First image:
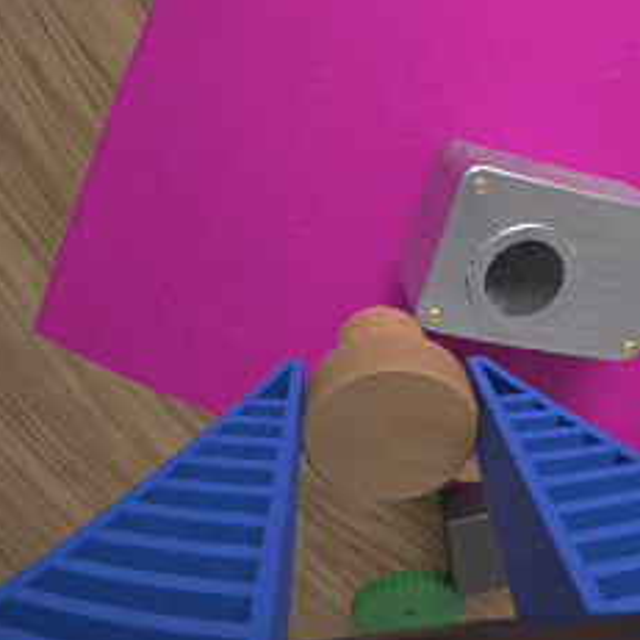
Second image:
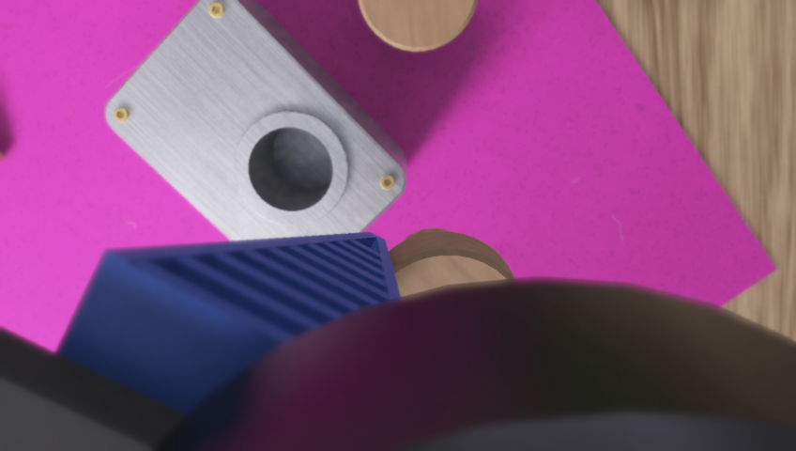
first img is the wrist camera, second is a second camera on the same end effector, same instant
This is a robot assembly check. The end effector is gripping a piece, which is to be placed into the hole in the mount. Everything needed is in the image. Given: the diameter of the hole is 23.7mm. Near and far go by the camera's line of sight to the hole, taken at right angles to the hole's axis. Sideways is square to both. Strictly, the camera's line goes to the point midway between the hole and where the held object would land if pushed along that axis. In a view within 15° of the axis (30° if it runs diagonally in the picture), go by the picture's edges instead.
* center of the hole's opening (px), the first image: (525, 279)
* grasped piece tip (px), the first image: (379, 345)
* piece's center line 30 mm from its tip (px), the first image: (388, 415)
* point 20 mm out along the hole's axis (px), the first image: (548, 308)
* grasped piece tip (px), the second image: (432, 268)
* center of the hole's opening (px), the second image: (290, 169)
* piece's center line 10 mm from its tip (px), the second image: (435, 282)
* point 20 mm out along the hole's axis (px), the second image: (277, 182)
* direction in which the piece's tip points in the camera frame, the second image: [-0.02, -0.26, 0.97]
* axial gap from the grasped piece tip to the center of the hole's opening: 30 mm
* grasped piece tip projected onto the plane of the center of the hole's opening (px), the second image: (429, 237)
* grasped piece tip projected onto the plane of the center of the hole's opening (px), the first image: (369, 294)
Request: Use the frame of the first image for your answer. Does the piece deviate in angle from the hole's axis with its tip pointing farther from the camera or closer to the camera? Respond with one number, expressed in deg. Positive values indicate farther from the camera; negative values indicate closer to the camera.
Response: +1
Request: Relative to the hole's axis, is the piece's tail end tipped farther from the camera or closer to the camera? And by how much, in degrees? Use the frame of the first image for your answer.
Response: closer, 1 degree
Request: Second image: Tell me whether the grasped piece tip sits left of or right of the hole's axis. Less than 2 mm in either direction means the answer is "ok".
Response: right
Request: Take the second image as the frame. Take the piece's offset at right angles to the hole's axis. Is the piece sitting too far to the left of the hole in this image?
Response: No
